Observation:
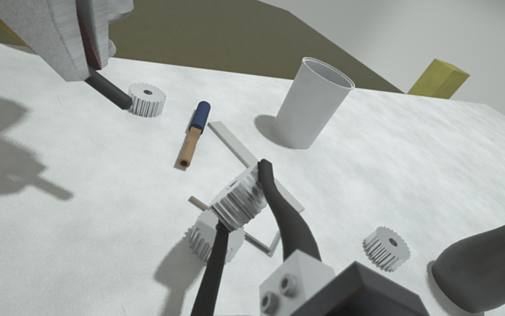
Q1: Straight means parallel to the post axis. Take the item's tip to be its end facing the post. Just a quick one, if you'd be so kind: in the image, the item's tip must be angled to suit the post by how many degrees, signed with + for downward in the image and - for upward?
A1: +11°
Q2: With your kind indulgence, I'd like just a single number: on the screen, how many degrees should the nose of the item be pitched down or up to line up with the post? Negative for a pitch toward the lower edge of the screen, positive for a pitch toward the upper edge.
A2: -11°
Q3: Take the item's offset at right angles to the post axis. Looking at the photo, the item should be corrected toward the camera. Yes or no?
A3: No
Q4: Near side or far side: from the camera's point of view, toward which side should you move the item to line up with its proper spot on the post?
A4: Far side
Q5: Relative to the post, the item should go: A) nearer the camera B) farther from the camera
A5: B
